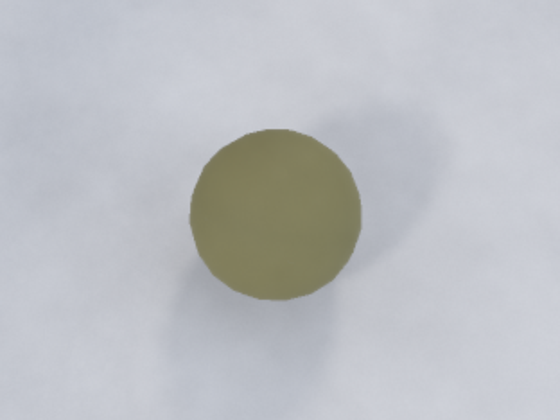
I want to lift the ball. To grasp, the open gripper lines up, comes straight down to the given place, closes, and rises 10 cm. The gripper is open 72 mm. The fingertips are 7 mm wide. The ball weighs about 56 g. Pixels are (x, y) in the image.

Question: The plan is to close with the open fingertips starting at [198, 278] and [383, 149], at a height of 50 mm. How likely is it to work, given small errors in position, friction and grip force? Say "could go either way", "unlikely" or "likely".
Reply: unlikely
